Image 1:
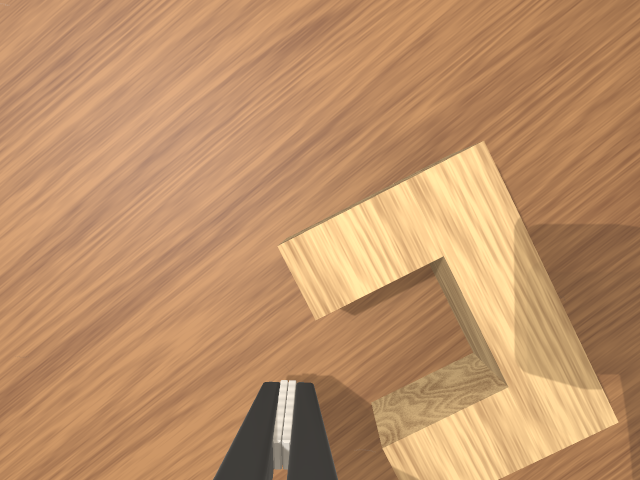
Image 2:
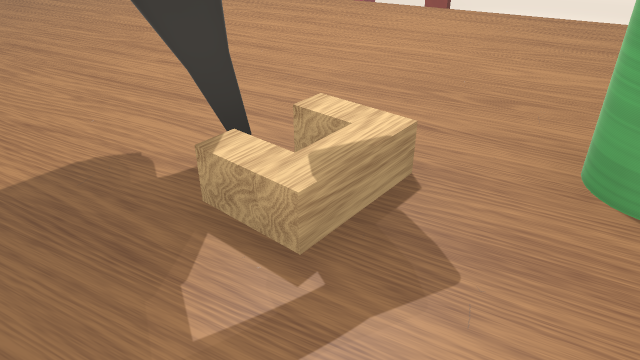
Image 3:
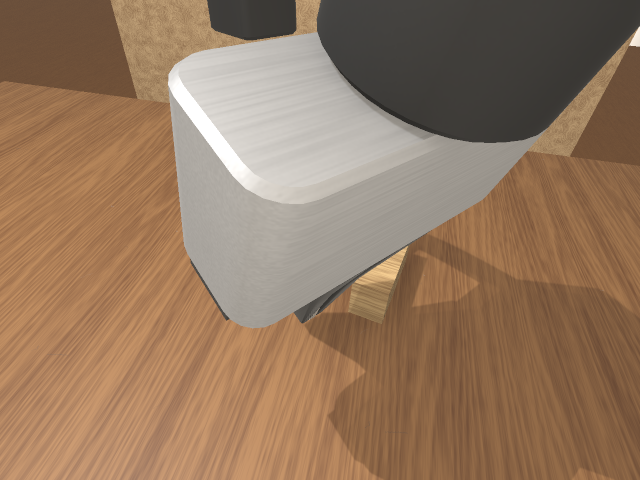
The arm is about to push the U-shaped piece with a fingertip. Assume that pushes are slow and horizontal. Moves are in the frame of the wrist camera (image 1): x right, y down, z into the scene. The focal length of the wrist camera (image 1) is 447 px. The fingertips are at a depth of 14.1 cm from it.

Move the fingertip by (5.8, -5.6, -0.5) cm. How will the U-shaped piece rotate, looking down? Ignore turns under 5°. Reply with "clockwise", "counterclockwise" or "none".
clockwise

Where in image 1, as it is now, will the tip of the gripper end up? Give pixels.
(477, 212)

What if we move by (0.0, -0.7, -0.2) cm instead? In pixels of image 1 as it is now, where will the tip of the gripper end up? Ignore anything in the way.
(288, 373)
